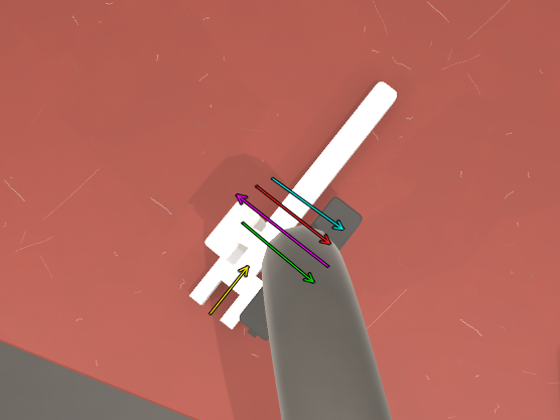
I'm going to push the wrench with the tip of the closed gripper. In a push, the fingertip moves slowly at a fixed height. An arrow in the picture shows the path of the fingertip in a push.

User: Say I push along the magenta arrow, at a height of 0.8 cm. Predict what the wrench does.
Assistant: It slides, and turns clockwise by about 25° (seen from above).
